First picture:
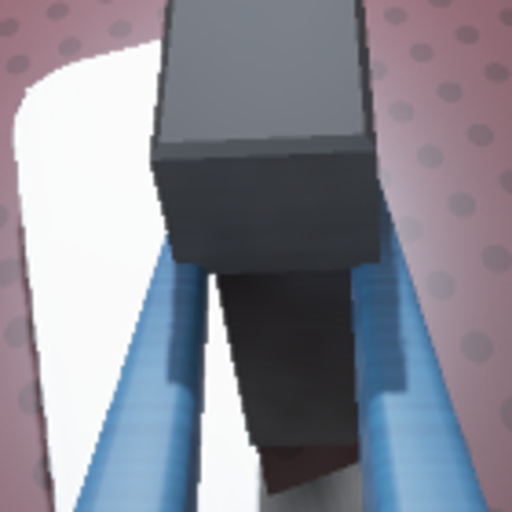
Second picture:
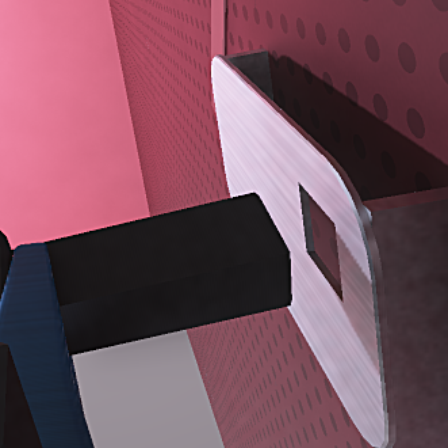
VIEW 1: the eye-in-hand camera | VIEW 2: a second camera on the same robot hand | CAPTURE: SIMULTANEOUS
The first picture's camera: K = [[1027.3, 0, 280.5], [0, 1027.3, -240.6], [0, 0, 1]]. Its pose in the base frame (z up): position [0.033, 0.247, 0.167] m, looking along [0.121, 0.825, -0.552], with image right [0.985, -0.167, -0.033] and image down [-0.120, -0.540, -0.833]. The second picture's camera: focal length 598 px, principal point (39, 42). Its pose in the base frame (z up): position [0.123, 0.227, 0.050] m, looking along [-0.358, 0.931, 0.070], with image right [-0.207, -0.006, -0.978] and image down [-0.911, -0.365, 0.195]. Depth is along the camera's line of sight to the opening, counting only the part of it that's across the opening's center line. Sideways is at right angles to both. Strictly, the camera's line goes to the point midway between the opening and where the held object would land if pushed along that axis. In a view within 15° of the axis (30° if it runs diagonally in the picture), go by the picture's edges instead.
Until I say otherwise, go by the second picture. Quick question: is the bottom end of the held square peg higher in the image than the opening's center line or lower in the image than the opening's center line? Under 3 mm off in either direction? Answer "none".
none
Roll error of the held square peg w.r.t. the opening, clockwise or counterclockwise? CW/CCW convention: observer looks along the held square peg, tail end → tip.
clockwise
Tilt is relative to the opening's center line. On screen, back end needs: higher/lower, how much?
Higher, 3°
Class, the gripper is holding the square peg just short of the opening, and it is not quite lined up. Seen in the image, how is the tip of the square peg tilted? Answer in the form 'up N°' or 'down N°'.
up 3°
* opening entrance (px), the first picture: (305, 416)
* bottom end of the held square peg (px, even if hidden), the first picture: (303, 386)
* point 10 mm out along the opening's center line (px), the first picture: (304, 379)
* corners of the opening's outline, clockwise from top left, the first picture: (237, 378), (338, 343), (378, 455), (268, 497)
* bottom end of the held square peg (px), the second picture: (275, 246)
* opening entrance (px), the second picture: (319, 239)
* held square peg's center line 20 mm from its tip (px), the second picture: (166, 272)
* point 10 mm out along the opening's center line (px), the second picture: (263, 248)
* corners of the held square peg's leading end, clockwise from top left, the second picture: (259, 195), (290, 252), (292, 300), (262, 242)
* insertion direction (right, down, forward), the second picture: [0.98, -0.19, -0.07]
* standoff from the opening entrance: 8 mm
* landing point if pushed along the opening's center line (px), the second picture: (319, 239)
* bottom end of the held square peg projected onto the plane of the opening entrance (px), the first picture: (304, 415)
